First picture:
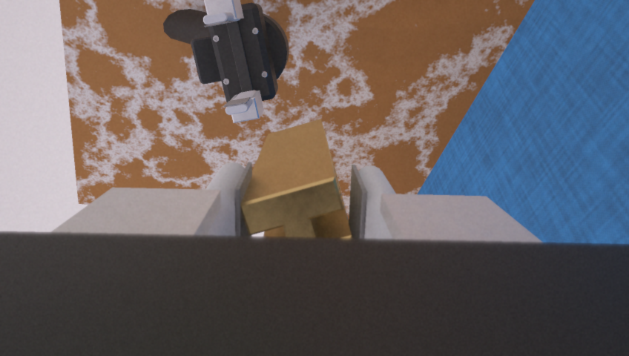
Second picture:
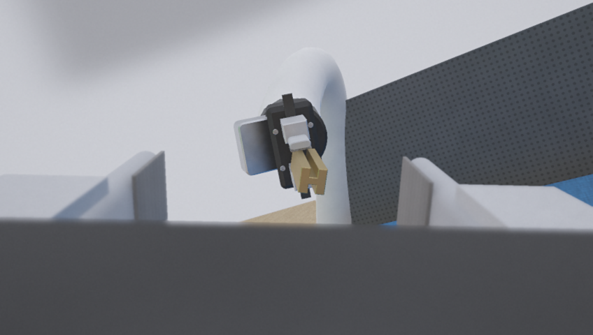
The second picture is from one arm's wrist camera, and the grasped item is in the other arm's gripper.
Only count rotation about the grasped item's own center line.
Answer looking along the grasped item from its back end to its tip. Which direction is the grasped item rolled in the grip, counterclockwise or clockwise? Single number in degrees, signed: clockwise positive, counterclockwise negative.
-17.7

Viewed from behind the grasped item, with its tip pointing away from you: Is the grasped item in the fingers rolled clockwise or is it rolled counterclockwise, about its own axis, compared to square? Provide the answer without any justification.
counterclockwise

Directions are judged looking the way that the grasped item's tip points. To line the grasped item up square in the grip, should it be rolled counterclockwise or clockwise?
clockwise

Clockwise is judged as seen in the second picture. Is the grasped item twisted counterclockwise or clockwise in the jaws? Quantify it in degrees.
17.7 degrees clockwise
